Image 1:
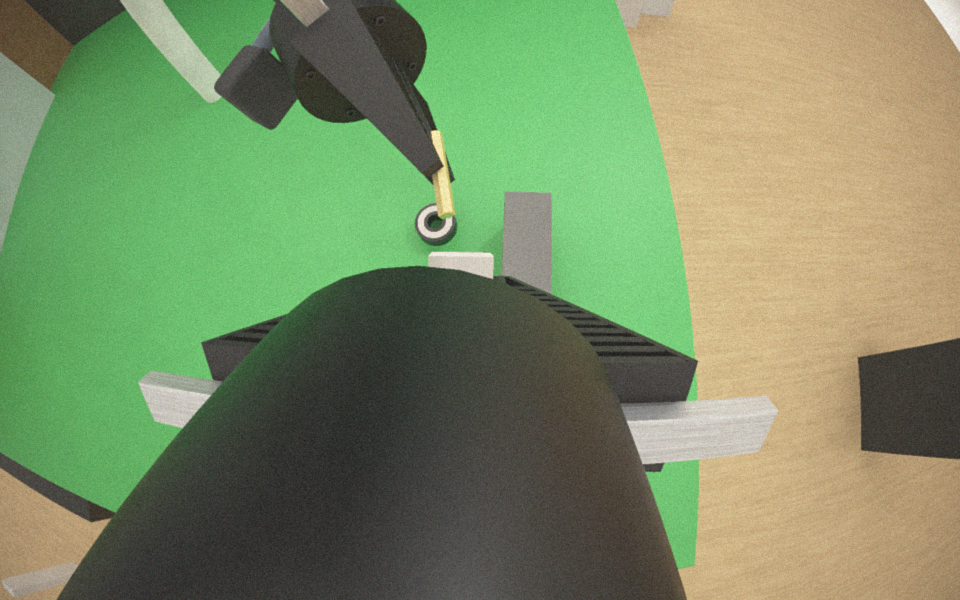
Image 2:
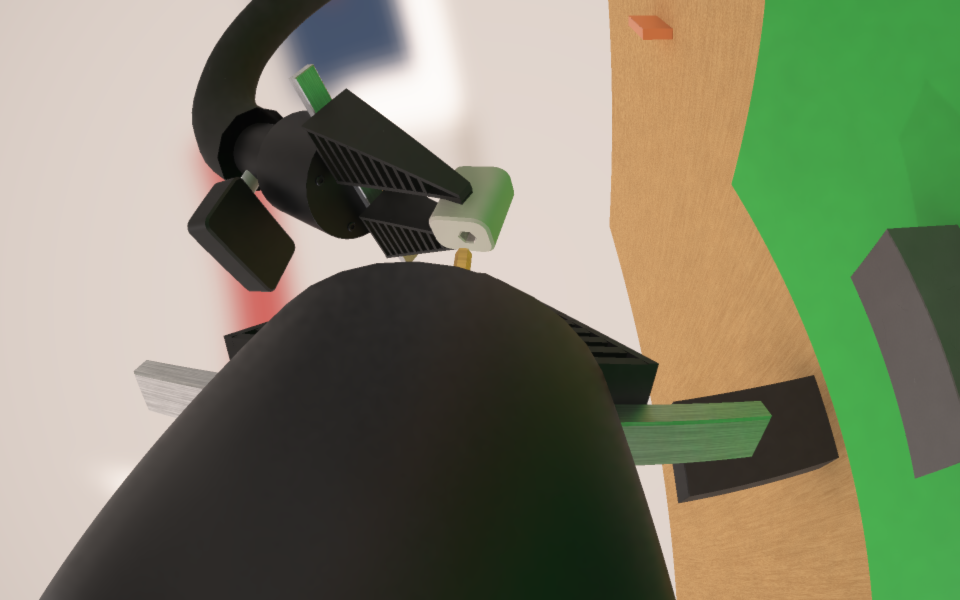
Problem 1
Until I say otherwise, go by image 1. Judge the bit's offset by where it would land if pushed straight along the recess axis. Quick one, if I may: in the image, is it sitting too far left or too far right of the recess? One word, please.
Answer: left
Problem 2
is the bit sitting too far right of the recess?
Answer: no
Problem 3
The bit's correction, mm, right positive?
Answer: 6.2 mm
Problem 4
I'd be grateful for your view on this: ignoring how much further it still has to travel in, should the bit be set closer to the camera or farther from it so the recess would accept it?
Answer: closer
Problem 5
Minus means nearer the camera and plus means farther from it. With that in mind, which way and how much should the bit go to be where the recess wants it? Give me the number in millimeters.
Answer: -5.6 mm
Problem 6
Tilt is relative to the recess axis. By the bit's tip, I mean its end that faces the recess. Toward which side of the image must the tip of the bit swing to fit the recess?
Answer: Left
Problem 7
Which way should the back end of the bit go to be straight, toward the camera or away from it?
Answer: Toward the camera, by 19°.
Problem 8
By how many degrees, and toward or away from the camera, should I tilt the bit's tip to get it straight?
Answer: 19 degrees, away from the camera.
